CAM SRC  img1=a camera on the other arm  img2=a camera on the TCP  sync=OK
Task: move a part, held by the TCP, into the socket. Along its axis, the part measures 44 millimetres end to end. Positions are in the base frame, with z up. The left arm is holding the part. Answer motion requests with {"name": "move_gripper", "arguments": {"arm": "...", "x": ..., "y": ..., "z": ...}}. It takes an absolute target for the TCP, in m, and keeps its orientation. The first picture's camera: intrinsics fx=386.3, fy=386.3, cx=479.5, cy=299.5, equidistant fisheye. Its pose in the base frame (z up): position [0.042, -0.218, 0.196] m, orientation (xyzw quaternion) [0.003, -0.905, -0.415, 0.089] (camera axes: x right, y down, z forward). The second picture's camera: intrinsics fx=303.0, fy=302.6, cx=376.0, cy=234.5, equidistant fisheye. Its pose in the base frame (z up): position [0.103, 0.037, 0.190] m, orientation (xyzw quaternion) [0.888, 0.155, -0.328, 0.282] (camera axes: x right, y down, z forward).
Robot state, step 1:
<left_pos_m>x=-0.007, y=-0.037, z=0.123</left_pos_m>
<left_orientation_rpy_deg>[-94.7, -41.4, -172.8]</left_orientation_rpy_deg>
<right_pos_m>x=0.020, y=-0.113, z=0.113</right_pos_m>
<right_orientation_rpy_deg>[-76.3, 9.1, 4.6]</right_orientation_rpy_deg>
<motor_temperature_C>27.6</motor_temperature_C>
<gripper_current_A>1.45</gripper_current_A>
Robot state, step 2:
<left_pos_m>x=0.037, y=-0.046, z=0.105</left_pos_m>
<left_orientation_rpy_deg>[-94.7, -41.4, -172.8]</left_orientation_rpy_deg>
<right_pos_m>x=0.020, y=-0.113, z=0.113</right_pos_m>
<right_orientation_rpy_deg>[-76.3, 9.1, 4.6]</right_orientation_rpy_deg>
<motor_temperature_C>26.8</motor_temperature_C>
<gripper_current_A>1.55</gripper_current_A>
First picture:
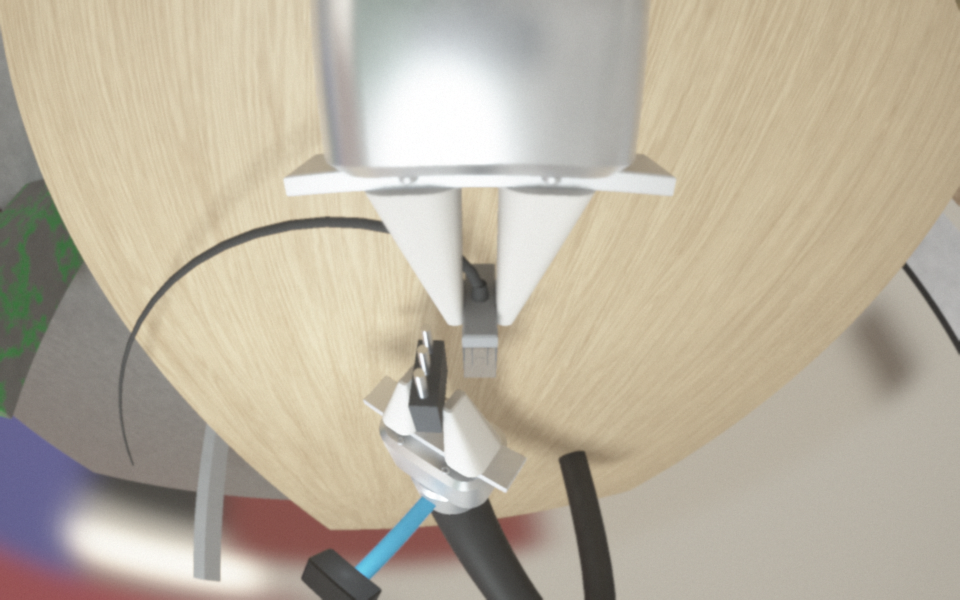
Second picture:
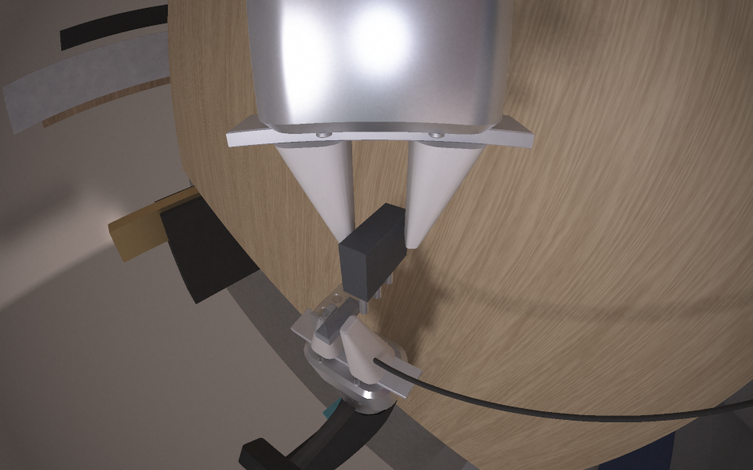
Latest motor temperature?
26.8 C

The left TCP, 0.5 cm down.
{"name": "move_gripper", "arguments": {"arm": "left", "x": 0.037, "y": -0.046, "z": 0.100}}
